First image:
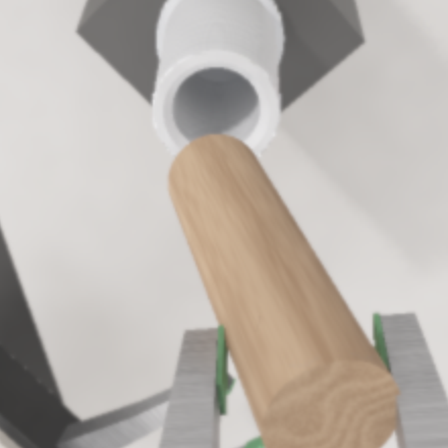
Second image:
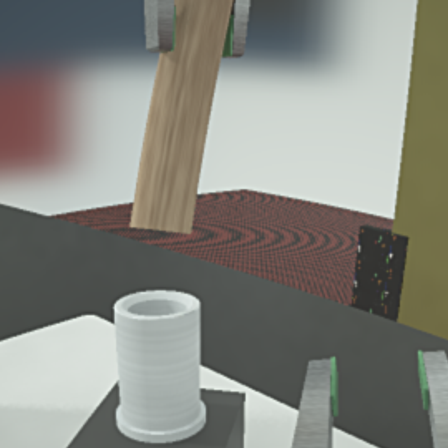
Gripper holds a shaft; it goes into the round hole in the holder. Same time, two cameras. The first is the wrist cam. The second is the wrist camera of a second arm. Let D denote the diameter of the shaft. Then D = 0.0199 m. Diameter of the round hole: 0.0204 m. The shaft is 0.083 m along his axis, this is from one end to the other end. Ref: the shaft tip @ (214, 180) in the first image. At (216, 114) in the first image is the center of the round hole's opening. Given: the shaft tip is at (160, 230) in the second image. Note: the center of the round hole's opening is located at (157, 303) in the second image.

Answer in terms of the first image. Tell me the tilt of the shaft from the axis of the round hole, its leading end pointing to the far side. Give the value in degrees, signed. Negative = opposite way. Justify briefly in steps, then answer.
Leading end at (214, 180)
50 mm back along its center line: (273, 299)
If it were straight, that would be at (206, 330)
The difference has a component of 29.0 px to the near side
At about 4.72 px/mm, that's 29.0 / 4.72 = 6.1 mm
Its back end leans asin(6.1 / 50) = 7° that way, so its leading end points to the far side
So: 7

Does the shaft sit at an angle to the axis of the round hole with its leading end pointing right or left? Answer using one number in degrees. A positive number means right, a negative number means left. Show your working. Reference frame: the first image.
Leading end at (214, 180)
50 mm back along its center line: (273, 299)
If it were straight, that would be at (206, 330)
The difference has a component of 63.8 px right
At about 5.97 px/mm, that's 63.8 / 5.97 = 10.7 mm
Its back end leans asin(10.7 / 50) = 12° that way, so its leading end points left
So: -12

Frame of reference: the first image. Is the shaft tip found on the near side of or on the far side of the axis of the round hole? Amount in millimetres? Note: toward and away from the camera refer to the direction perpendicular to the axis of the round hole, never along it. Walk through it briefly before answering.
The first image: leading end at (214, 180), round hole at (216, 114)
The second image: leading end at (160, 230), round hole at (157, 303)
Let g be the gap along the axis, d the offset away from the first image's camera, and s the offset to the right in the first image
s ≈ 0.3 mm
In the first image it looks 13.3 mm out along the axis: 0.44 g + 0.9 d = 13.3
In the second image it looks 23.6 mm out along the axis: 0.95 g - 0.29 d + 0.14 s = 23.6
Solving: g = 25.5 mm, d = 2.3 mm
So: Far side, 2.3 mm
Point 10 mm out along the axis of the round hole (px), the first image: (215, 134)
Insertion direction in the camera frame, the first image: [0.03, -0.68, 0.73]
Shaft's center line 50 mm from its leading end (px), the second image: (185, 80)
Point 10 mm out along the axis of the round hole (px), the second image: (156, 275)
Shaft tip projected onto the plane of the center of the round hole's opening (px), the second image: (161, 305)
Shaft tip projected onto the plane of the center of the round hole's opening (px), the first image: (217, 123)

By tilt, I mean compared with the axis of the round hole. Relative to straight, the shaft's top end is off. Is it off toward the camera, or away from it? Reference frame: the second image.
away
